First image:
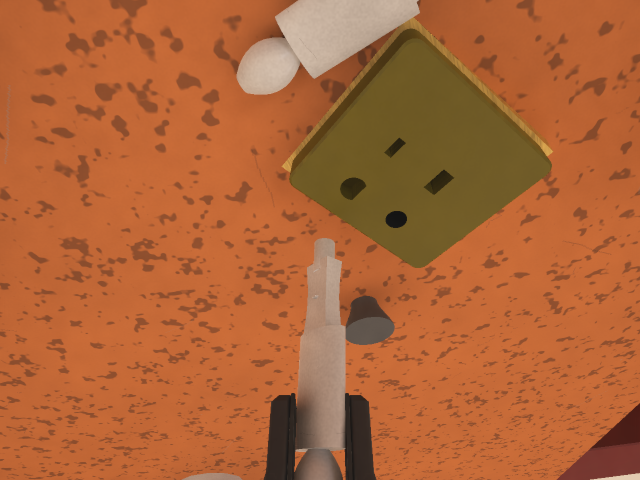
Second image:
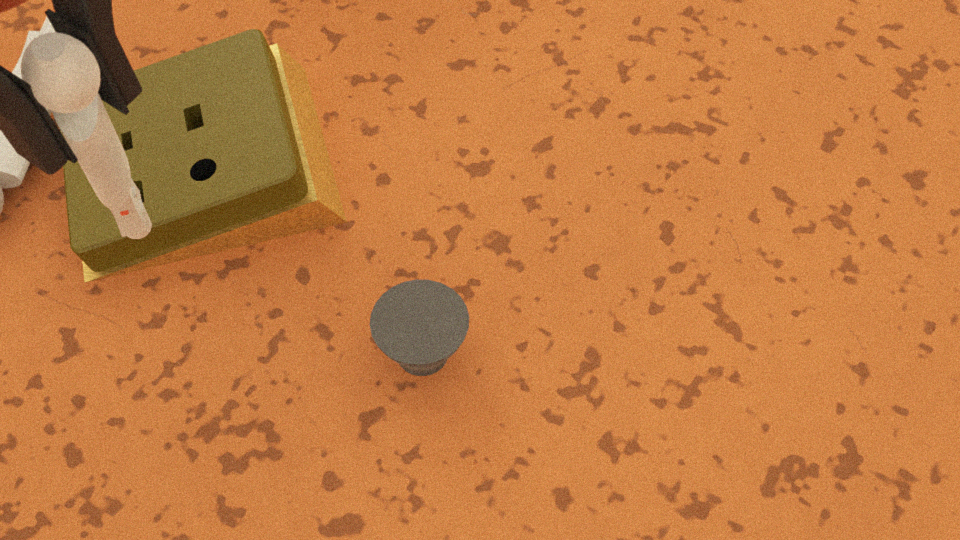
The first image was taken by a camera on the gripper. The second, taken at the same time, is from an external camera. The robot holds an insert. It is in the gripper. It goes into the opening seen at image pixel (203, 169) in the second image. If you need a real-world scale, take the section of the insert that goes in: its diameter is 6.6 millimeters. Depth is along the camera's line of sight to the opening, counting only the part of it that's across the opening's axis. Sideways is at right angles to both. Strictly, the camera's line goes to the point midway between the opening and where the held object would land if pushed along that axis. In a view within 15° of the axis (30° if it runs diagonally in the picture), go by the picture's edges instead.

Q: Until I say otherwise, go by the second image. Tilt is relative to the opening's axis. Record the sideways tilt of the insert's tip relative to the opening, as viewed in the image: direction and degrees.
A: Left, 7°
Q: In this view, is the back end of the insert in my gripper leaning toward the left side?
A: No
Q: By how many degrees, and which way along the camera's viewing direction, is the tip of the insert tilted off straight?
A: 19° away from the camera
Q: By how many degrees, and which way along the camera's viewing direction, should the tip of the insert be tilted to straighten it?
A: 19° toward the camera
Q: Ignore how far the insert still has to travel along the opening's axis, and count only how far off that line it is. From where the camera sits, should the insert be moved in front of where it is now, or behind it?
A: behind
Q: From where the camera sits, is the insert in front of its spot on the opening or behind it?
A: in front
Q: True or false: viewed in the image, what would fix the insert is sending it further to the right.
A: True
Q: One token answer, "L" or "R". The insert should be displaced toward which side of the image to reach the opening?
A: R
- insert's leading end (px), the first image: (324, 243)
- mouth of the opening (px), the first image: (396, 219)
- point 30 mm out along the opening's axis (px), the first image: (405, 284)
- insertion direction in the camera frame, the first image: [0.05, -0.64, 0.77]
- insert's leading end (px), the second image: (137, 226)
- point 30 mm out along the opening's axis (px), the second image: (149, 92)
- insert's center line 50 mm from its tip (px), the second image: (86, 125)
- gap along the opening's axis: 8.1 mm
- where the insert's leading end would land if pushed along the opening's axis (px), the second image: (152, 244)
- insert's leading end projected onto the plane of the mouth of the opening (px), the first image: (325, 227)
